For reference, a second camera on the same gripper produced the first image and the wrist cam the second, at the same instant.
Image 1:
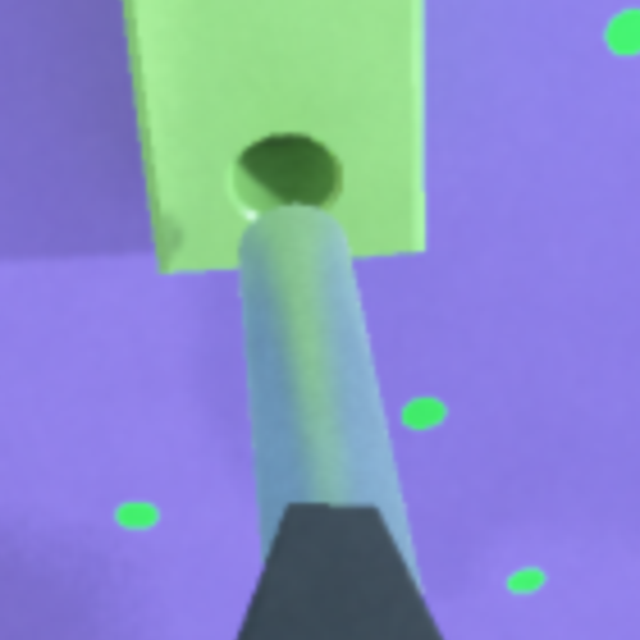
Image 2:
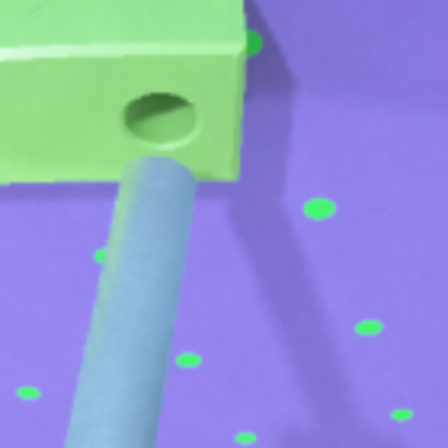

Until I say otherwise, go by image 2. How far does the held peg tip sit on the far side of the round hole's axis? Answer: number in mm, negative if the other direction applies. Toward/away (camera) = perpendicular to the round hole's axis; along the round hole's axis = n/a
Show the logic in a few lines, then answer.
Image 2: tip at (160,174), round hole at (160,121)
Image 1: tip at (292,244), round hole at (284,181)
Let g be the gap along the axis, d the offset away from image 2's camera, and s the offset to the right in image 2
s ≈ 0.0 mm
In image 2 it looks 7.8 mm out along the axis: 0.7 g + 0.71 d = 7.8
In image 1 it looks 0.0 mm across the axis (right is positive): -1.0 d - 0.06 s = 0.0
Solving: g = 11.1 mm, d = 0.0 mm
Answer: 0.0
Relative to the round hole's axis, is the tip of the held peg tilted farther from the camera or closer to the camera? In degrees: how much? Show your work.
Tip at (160,174)
30 mm back along its center line: (129,342)
If it were straight, that would be at (158,345)
The difference has a component of 0.8 px closer to the camera
At about 4.11 px/mm, that's 0.8 / 4.11 = 0.2 mm
Its rear end leans asin(0.2 / 30) = 0° that way
Answer: 0 degrees
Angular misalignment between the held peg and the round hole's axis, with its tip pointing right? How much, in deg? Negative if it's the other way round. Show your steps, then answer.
Tip at (160,174)
30 mm back along its center line: (129,342)
If it were straight, that would be at (158,345)
The difference has a component of 28.7 px left
At about 7.76 px/mm, that's 28.7 / 7.76 = 3.7 mm
Its rear end leans asin(3.7 / 30) = 7° that way, so its tip points right
Answer: 7
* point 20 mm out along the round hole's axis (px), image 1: (298,300)
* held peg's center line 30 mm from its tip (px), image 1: (318,428)
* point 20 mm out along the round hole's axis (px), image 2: (159,220)
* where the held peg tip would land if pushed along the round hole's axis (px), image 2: (161,121)
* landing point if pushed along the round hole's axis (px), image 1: (285,181)
